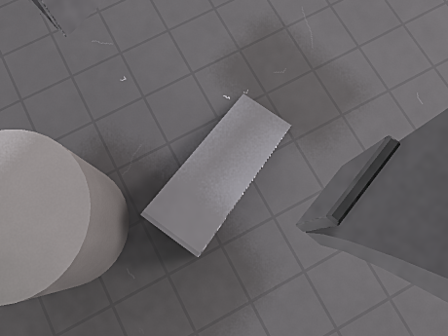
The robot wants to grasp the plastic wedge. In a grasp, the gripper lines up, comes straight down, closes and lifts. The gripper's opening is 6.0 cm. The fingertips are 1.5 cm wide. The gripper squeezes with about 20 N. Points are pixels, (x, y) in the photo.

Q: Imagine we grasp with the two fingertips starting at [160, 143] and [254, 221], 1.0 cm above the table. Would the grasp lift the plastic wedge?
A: Yes
